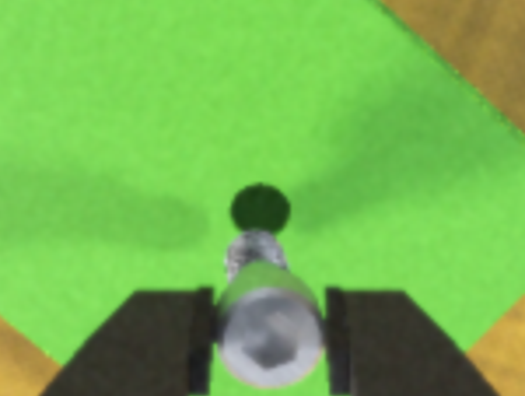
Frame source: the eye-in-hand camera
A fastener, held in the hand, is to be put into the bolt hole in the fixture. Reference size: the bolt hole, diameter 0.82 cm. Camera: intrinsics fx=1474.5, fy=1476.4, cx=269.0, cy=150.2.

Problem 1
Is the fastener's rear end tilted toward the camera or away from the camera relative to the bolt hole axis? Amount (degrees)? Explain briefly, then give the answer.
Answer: If it were straight, the fastener would be seen about 20° from end-on
It's seen about 21° from end-on
Its rear end leans 21 - 20 = 1° away from the camera, so its tip points toward the camera
So: away, 1°

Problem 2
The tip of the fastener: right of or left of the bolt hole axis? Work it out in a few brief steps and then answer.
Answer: Tip at (254, 257), bolt hole at (260, 212)
Gap along the axis ≈ 8.8 mm
Pushed straight in, it lands at (253, 235)
Its miss has a component of 7.6 px left
Scale that way ≈ 7.49 px/mm
Offset = 7.6 / 7.49 = 1.0 mm
So: left

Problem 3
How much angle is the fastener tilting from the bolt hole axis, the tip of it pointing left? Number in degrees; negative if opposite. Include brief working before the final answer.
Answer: Tip at (254, 257)
20 mm back along its center line: (267, 319)
If it were straight, that would be at (257, 317)
The difference has a component of 10.3 px right
At about 8.68 px/mm, that's 10.3 / 8.68 = 1.2 mm
Its rear end leans asin(1.2 / 20) = 3° that way, so its tip points left
So: 3

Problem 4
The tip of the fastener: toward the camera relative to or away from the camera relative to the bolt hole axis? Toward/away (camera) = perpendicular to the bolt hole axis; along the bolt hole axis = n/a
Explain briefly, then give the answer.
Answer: Tip at (254, 257), bolt hole at (260, 212)
Gap along the axis ≈ 8.8 mm
Pushed straight in, it lands at (253, 235)
Its miss has a component of 22.4 px away from the camera
Scale that way ≈ 7.11 px/mm
Offset = 22.4 / 7.11 = 3.2 mm
So: away

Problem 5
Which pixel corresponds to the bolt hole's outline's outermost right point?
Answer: (290, 210)

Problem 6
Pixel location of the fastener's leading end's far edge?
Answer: (255, 285)
